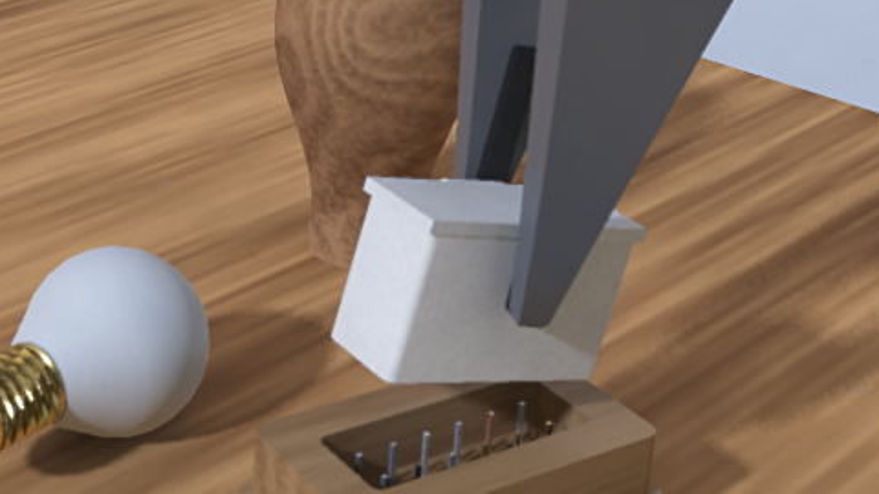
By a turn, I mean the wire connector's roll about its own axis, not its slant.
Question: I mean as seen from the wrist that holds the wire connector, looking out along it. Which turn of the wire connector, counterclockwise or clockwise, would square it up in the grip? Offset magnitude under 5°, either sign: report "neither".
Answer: Clockwise

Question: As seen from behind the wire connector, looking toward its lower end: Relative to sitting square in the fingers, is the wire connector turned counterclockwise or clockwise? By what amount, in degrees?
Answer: Counterclockwise, 18.8°

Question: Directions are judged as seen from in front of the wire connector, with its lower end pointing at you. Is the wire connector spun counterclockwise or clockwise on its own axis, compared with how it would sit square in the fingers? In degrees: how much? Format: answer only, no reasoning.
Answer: Clockwise, 18.8°

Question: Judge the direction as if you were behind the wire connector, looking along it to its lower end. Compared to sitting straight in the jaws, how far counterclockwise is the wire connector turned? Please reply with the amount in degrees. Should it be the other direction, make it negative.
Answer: +18.8
